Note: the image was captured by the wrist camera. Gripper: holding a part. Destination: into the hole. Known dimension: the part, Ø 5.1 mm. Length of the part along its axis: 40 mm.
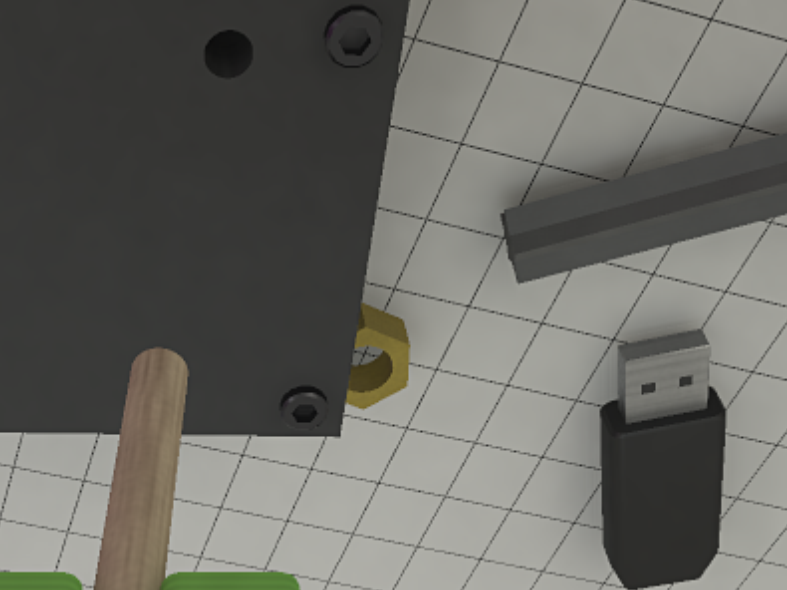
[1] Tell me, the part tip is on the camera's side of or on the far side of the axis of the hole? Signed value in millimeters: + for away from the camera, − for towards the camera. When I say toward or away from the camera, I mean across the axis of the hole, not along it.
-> 9.3

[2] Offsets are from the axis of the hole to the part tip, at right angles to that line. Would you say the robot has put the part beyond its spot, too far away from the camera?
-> Yes

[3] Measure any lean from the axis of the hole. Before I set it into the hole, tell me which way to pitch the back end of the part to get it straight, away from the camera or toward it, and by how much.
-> Away from the camera by 4.3°

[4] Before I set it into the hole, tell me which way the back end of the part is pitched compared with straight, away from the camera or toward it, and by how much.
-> Toward the camera by 4.3°

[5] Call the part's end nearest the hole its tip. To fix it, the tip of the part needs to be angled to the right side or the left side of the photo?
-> It needs to be angled to the left side.

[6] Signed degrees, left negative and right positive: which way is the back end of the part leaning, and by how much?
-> -5.2°
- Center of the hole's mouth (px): (228, 54)
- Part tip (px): (159, 372)
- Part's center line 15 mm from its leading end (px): (145, 471)
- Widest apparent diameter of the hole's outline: 50 px
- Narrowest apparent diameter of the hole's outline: 47 px
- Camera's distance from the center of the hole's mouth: 15.8 cm
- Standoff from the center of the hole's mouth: 43.2 mm
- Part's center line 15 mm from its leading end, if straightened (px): (163, 481)
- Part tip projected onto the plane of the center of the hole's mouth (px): (151, 143)
